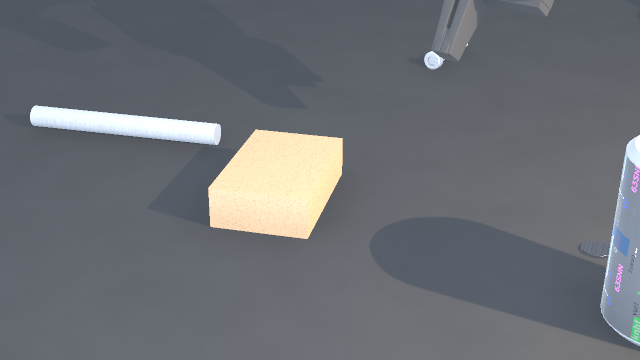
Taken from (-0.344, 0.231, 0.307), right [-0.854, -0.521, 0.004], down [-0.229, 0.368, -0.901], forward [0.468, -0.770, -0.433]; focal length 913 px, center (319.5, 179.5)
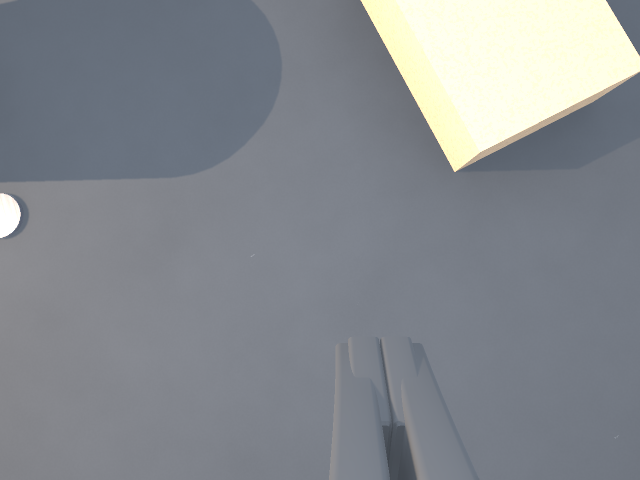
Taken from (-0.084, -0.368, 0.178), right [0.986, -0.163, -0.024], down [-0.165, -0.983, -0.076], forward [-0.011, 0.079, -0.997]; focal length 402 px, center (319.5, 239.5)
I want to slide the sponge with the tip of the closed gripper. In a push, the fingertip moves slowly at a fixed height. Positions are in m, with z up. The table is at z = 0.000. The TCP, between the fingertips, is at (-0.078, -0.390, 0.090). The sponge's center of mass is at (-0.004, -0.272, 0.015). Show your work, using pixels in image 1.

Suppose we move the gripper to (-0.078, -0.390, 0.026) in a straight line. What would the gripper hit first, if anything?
Path of the gripper's tip: (444, 56) to (439, 134)
Height above the table: 0.090 m to 0.026 m
Nothing is in the way.
Answer: Nothing
